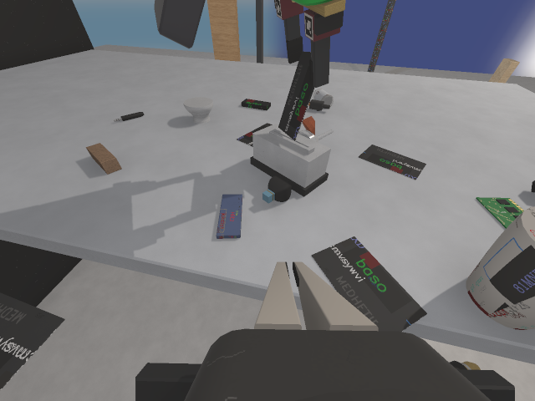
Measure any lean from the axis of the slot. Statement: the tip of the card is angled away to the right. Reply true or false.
false
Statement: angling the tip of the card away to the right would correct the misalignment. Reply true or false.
true
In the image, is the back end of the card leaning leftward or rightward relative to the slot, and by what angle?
Rightward, 14°
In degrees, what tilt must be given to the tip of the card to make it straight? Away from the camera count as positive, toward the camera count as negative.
+15°
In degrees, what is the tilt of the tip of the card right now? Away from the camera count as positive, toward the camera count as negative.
-15°
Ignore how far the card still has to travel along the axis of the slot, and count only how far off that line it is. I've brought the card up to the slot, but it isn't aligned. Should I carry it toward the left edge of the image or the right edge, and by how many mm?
The right edge, 6 mm
